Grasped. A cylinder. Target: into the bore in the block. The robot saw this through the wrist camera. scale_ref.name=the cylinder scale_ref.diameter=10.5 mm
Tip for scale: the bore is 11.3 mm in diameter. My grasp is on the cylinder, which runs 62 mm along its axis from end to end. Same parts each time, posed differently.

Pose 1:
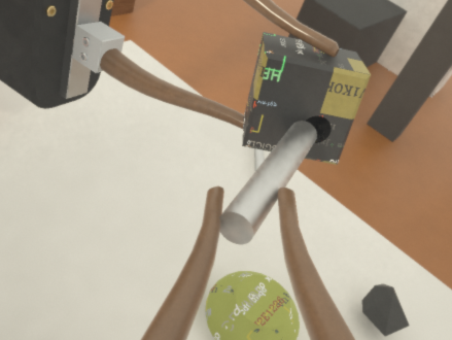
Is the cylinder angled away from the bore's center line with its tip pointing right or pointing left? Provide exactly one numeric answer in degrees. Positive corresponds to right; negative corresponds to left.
20.9

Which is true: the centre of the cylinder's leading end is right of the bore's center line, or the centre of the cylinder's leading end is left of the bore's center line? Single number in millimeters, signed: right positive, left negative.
-5.0

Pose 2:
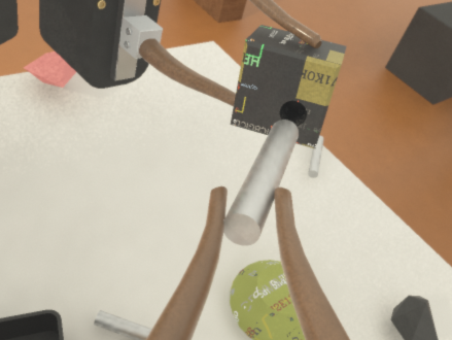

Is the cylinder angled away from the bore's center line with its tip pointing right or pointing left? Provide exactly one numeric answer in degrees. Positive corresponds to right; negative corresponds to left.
0.0

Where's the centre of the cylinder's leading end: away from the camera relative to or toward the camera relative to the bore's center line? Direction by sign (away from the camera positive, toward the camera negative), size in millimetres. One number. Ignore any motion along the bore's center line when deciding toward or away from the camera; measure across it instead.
0.0

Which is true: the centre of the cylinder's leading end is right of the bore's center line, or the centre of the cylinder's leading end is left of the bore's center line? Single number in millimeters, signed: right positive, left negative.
0.0

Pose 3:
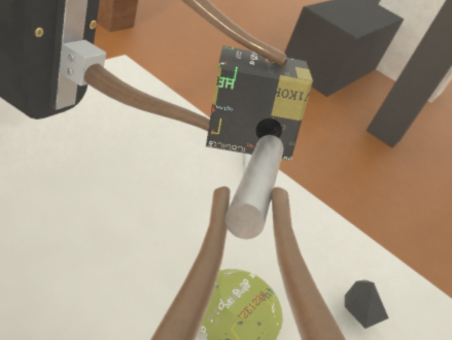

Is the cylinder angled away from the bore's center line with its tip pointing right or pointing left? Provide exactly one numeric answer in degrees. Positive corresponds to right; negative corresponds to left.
7.1

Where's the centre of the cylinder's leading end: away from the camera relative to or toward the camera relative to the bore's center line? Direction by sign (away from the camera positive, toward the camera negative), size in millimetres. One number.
-1.8

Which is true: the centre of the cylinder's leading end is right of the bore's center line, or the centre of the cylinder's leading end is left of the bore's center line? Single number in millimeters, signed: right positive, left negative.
-0.1

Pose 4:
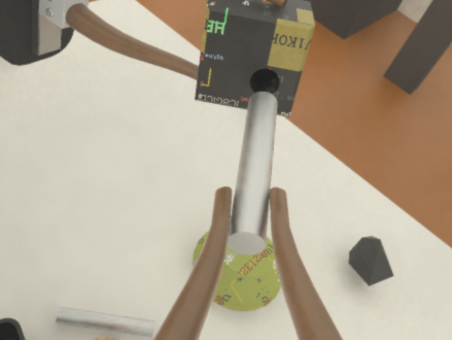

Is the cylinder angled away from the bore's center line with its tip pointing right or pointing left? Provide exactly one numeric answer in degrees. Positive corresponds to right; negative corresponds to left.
2.8

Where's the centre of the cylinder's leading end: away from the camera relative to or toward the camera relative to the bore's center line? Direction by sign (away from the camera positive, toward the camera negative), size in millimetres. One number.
3.0

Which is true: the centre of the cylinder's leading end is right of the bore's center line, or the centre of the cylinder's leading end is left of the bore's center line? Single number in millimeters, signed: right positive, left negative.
-0.4

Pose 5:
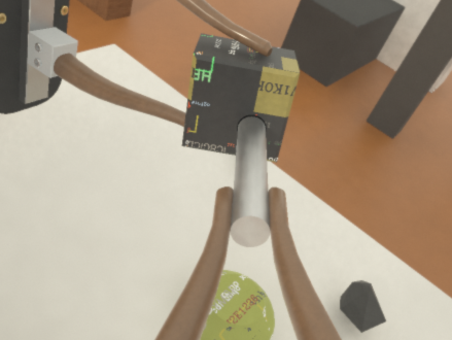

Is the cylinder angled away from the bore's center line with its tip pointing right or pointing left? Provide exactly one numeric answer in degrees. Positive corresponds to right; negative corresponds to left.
0.0

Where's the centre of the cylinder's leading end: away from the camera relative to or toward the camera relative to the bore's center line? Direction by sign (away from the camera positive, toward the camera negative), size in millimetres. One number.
0.0

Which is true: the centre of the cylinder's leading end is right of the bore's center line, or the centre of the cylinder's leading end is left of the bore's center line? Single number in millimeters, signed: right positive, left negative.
0.0

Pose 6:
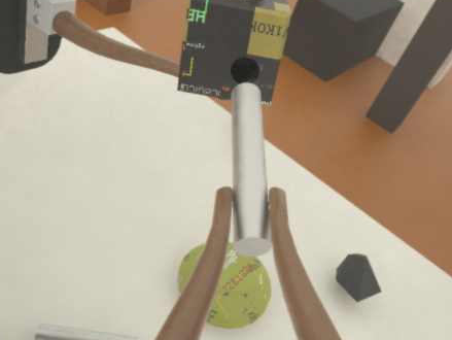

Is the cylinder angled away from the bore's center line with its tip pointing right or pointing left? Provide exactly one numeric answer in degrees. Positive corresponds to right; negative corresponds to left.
-3.4

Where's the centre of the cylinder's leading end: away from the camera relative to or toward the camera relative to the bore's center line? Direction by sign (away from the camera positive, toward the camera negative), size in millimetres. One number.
2.0

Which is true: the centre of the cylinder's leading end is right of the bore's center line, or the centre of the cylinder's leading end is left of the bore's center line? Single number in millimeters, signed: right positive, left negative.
0.8

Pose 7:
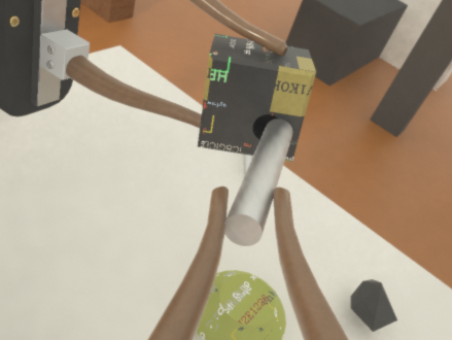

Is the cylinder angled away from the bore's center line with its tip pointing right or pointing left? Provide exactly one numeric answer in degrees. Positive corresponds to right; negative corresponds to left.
11.3

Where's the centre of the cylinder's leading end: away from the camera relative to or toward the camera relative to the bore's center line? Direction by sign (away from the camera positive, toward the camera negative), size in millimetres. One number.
1.0

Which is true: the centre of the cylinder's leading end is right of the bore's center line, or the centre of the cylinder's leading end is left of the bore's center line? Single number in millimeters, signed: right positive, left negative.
4.2

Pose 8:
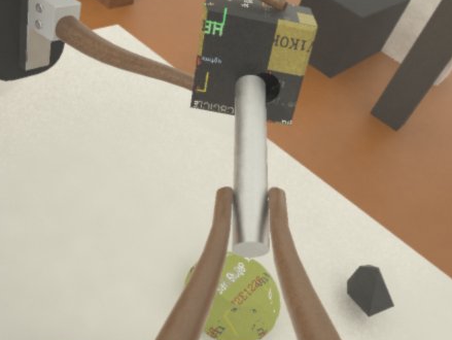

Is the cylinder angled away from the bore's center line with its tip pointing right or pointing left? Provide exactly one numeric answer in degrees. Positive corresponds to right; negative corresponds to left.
-1.1

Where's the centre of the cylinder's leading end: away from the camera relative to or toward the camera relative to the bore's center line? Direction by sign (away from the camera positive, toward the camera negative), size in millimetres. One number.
-2.0

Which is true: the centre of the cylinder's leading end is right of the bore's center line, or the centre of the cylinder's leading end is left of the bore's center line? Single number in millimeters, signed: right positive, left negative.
-5.1
